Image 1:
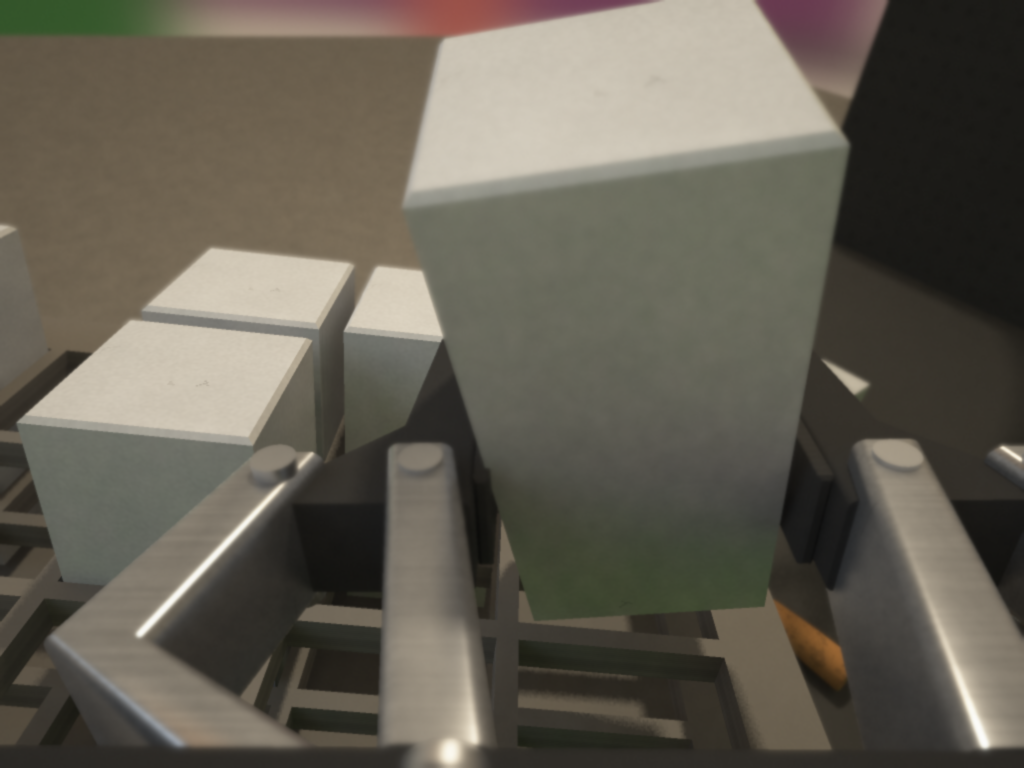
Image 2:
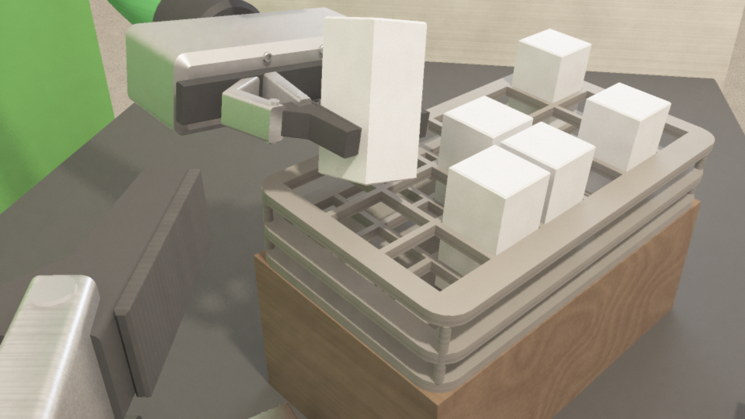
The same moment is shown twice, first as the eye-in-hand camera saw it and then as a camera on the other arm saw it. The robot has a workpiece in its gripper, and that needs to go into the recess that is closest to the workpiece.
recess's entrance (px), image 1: [609, 557]
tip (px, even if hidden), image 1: [635, 520]
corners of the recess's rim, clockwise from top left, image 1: [519, 491], [680, 506], [719, 639], [518, 622]
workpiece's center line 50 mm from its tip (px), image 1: [614, 259]
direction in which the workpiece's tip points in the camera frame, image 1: [0.17, 0.69, 0.71]
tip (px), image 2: [367, 176]
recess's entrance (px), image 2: [380, 218]
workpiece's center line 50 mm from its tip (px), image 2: [373, 65]
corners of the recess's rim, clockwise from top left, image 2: [330, 216], [381, 191], [430, 221], [379, 249]
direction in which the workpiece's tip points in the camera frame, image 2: [-0.06, 0.97, 0.23]
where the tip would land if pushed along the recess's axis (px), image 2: [365, 208]
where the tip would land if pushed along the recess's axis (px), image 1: [613, 601]
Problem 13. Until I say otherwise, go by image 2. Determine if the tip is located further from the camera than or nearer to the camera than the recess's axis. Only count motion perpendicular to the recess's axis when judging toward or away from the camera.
further
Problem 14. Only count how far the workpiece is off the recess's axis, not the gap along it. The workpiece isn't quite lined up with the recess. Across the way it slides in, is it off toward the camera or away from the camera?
away
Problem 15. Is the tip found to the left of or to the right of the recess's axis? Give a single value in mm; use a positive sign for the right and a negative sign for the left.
-7.1
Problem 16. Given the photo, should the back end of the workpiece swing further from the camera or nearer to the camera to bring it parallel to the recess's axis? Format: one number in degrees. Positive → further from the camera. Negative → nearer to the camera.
-21.9
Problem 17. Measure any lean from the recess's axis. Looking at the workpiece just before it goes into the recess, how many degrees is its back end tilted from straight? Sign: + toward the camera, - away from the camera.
-21.9°
